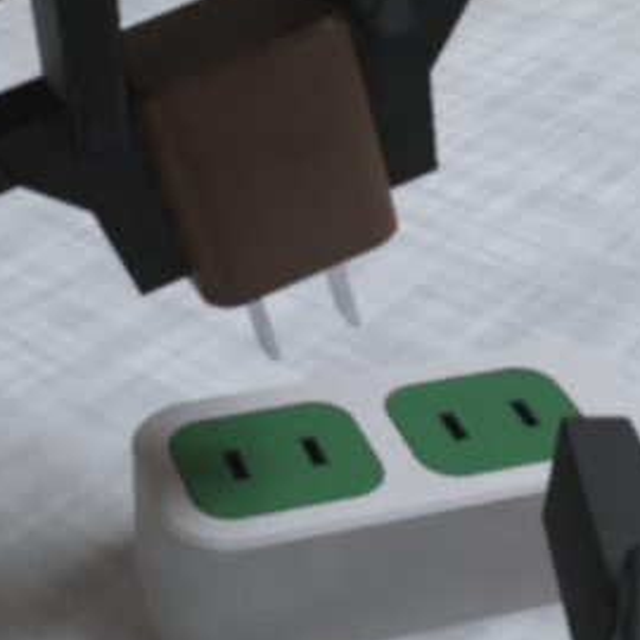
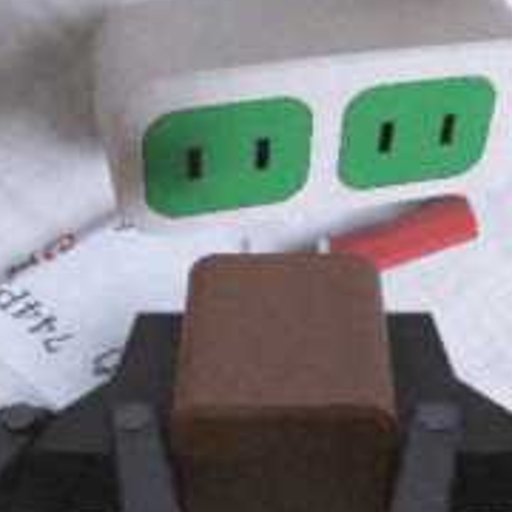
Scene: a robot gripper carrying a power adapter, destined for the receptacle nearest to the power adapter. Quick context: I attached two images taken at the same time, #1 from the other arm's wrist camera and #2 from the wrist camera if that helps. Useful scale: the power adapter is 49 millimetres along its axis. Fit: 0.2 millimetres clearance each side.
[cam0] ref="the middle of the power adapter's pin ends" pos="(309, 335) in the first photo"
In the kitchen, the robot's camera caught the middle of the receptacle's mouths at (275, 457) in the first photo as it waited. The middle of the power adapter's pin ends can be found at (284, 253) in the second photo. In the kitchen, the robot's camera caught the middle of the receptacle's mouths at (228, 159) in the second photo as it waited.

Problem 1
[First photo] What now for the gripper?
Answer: Tilt the power adapter's tail end 17° to the right, pivoting on its leading end. Move the power adapter 4.3 mm to the left and 0.6 mm away from the viewer. Then guide it straight in.
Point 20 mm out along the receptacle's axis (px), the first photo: (279, 352)
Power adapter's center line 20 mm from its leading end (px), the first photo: (273, 218)
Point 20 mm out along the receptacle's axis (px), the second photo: (256, 232)
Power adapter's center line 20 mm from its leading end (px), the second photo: (284, 334)
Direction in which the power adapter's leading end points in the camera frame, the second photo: [0.00, -0.64, 0.77]
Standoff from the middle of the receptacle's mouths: 23.7 mm
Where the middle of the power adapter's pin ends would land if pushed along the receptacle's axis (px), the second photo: (249, 165)
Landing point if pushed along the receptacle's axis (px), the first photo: (302, 461)

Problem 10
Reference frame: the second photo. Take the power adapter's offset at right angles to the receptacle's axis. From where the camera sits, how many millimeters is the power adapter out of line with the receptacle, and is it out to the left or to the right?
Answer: 3.0 mm, to the right

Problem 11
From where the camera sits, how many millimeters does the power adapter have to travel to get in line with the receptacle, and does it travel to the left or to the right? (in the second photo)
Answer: 3.0 mm, to the left
